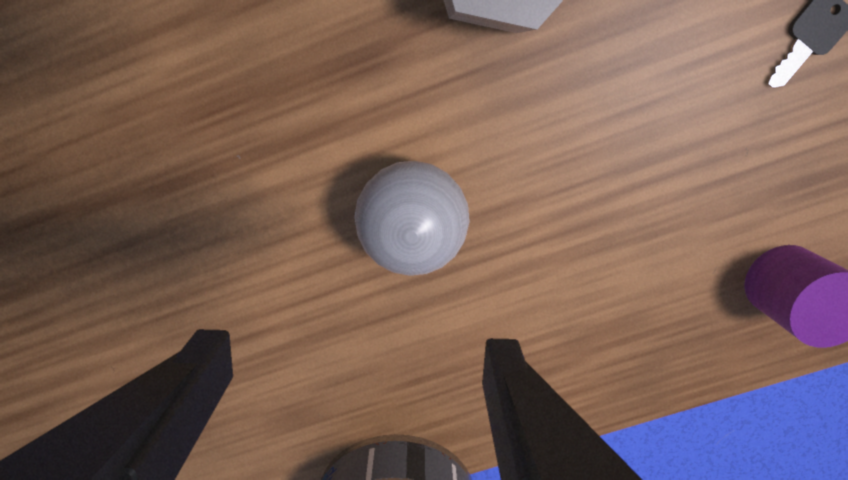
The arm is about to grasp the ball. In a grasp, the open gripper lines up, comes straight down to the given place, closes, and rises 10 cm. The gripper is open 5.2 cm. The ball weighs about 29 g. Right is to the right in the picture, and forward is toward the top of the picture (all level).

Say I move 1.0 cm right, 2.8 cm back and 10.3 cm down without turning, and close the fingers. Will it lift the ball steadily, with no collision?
No.

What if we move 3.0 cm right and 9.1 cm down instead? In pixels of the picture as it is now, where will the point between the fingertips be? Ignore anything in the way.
(466, 224)
